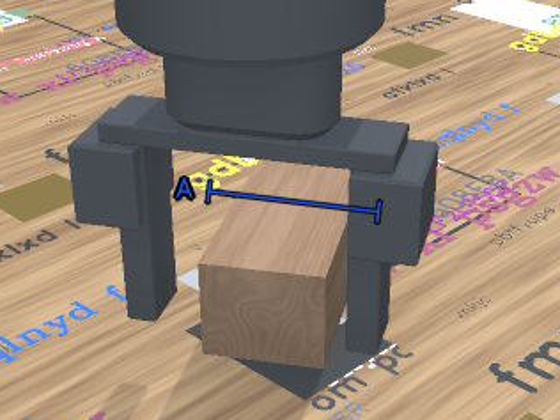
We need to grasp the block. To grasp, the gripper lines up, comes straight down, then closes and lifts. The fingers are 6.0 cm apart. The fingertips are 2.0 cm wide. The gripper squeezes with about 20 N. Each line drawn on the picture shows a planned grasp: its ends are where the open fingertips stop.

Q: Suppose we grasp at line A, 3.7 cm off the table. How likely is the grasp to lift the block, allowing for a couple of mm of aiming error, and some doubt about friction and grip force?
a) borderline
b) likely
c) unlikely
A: c
